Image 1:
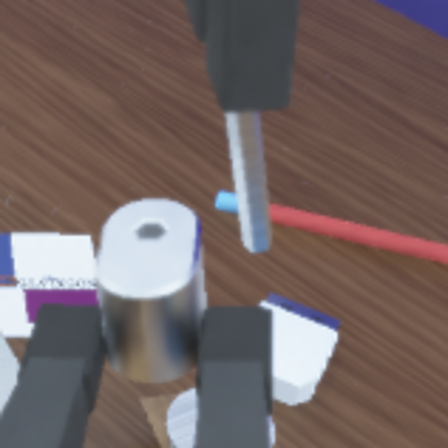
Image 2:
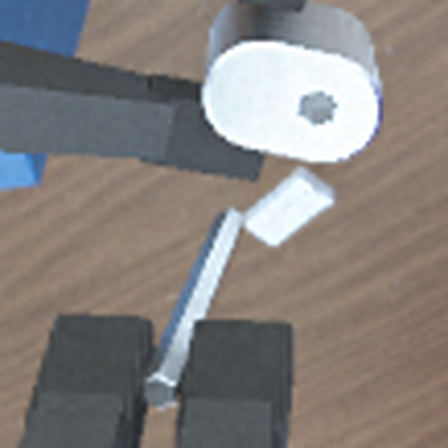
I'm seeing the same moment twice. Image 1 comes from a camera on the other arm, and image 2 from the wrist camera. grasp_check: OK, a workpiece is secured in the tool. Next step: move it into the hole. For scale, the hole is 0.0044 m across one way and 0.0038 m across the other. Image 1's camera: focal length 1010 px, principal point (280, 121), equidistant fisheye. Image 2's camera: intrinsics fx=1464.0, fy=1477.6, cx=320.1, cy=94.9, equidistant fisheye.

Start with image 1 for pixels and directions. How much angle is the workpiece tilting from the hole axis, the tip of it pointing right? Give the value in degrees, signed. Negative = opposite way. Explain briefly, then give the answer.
Tip at (258, 243)
20 mm back along its center line: (243, 124)
If it were straight, that would be at (256, 107)
The difference has a component of 14.3 px left
At about 8.77 px/mm, that's 14.3 / 8.77 = 1.6 mm
Its rear end leans asin(1.6 / 20) = 5° that way, so its tip points right
=> 5

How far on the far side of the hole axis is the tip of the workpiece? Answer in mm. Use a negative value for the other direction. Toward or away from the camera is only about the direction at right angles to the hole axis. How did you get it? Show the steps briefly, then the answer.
Image 1: tip at (258, 243), hole at (150, 228)
Image 2: tip at (230, 222), hole at (318, 110)
Let g be the gap along the axis, d the offset away from image 1's camera, and s the offset to the right in image 1
s ≈ 13.9 mm
In image 1 it looks -3.1 mm out along the axis: 0.79 g + 0.61 d - 0.04 s = -3.1
In image 2 it looks -11.0 mm across the axis (right is positive): 0.98 d - 0.21 s = -11.0
Solving: g = 3.1 mm, d = -8.2 mm
=> -8.2

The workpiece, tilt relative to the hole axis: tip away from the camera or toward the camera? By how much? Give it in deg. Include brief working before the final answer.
Tip at (258, 243)
20 mm back along its center line: (243, 124)
If it were straight, that would be at (256, 107)
The difference has a component of 14.4 px toward the camera
At about 4.59 px/mm, that's 14.4 / 4.59 = 3.1 mm
Its rear end leans asin(3.1 / 20) = 9° that way, so its tip points away from the camera
=> away, 9 degrees

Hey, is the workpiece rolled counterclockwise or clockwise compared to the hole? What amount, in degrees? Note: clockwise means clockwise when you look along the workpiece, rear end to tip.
Hard to tell from this view: probably between 0 degrees and 29 degrees counterclockwise. I'd look again from closer, or from another side.
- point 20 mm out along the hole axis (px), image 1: (139, 100)
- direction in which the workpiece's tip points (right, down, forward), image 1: [0.07, 0.75, 0.66]
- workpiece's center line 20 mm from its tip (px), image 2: (197, 299)
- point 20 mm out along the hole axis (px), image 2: (324, 195)
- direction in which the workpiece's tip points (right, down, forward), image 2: [0.11, -0.32, 0.94]
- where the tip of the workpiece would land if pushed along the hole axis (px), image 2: (231, 209)
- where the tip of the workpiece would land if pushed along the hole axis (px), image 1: (258, 262)

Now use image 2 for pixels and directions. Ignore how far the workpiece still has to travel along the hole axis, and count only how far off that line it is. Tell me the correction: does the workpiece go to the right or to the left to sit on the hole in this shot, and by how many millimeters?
To the right, 10.2 millimeters

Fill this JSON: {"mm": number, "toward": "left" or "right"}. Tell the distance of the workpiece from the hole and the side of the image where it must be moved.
{"mm": 10.2, "toward": "right"}
